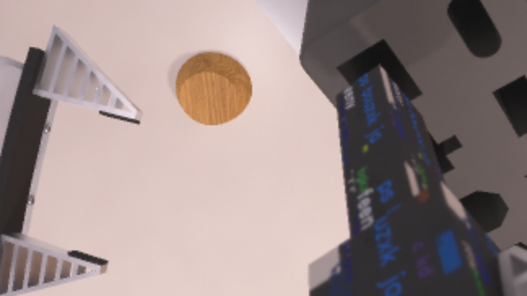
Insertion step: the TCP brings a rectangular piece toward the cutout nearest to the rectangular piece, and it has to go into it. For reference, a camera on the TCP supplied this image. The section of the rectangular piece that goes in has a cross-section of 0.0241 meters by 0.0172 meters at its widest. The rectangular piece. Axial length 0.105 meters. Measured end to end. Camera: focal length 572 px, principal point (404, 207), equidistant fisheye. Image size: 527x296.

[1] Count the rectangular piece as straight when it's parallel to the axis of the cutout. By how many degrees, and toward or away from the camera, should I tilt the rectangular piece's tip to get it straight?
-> 1.9 degrees, toward the camera.
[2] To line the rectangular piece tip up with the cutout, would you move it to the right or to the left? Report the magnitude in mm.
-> Right, 1.2 mm
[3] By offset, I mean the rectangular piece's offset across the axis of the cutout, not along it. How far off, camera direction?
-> 2.3 mm too close to the camera.
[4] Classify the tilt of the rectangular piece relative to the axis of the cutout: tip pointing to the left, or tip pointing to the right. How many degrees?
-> Left, 3.2 deg
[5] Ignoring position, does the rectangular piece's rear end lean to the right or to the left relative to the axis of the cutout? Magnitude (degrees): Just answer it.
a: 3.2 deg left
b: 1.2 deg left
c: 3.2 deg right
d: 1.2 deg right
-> c
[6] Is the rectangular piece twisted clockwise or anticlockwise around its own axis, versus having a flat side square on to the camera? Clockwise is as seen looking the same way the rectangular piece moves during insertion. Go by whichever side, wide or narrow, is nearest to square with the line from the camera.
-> Anticlockwise
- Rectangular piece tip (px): (379, 106)
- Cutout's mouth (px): (380, 80)
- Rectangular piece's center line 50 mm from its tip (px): (401, 201)
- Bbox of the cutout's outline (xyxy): [336, 38, 423, 120]
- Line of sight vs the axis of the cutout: 28.5 deg
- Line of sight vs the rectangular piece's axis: 29.3 deg
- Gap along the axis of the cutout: 21.0 mm
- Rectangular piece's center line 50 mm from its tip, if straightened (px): (391, 208)
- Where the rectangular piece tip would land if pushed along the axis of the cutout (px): (376, 75)
